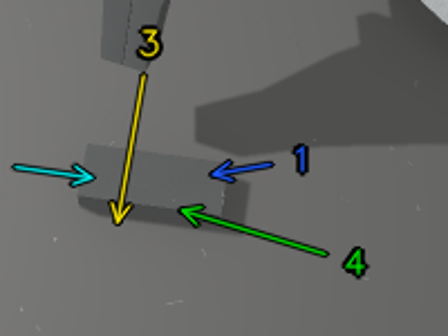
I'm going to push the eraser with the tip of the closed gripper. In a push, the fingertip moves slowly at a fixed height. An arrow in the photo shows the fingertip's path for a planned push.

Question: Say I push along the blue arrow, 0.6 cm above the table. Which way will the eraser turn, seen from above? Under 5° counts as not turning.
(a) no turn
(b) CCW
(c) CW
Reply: a
